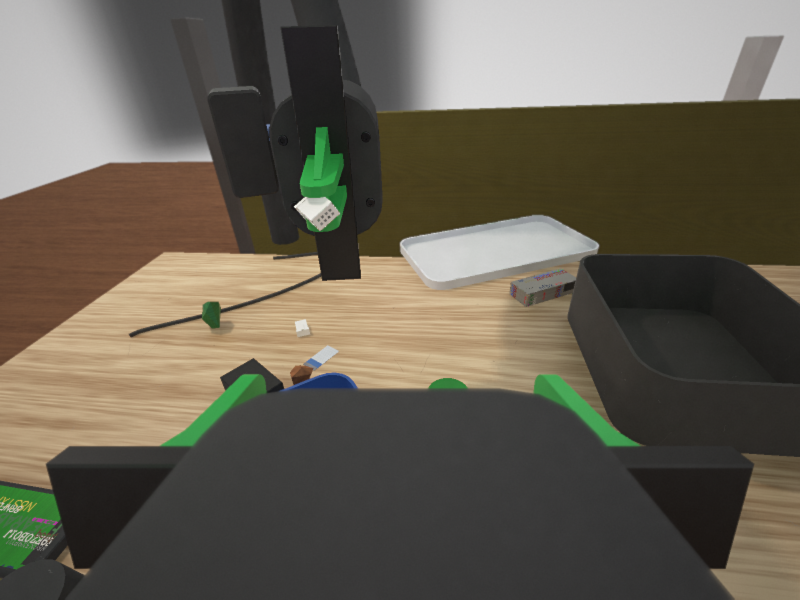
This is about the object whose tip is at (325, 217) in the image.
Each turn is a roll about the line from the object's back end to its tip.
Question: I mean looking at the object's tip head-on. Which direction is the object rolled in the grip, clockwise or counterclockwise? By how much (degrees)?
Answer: counterclockwise, 29.5 degrees
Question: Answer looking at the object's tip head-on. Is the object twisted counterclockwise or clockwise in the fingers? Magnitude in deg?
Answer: counterclockwise, 29.5 degrees
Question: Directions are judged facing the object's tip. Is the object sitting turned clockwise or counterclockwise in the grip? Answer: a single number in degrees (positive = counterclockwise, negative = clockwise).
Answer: +29.5
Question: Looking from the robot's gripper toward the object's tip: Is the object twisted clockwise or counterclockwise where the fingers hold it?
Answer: clockwise
